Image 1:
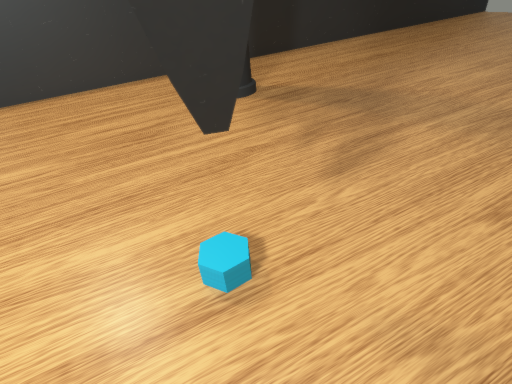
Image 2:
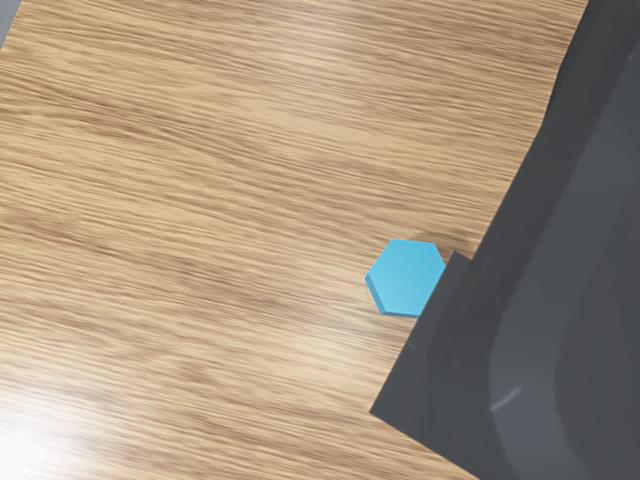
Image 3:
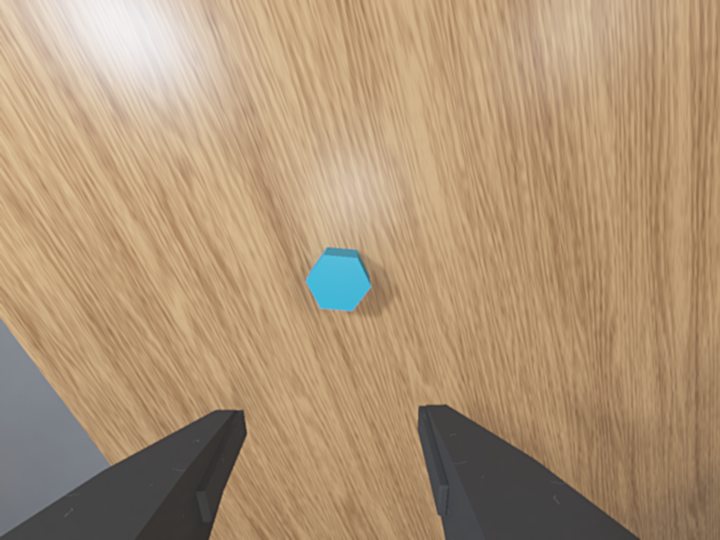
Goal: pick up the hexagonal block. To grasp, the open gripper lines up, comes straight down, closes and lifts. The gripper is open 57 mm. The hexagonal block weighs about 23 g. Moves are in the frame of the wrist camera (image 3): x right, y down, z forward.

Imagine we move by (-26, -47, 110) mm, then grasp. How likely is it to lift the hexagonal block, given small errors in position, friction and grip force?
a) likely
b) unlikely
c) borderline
b

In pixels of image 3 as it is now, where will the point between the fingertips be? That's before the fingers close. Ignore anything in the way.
(307, 273)

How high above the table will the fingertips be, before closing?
8 mm

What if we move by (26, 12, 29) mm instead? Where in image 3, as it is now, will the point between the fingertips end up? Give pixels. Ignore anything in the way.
(399, 415)

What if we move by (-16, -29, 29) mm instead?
(301, 319)
